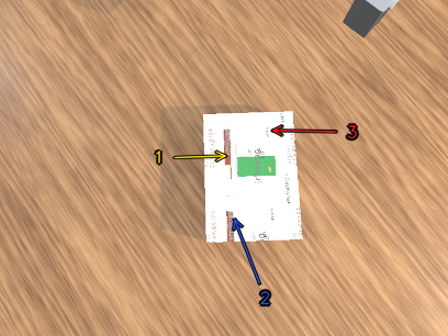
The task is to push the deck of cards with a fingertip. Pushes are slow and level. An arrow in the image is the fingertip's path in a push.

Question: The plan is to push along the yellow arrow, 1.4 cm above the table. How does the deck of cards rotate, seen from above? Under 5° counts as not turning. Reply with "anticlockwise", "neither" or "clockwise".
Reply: clockwise
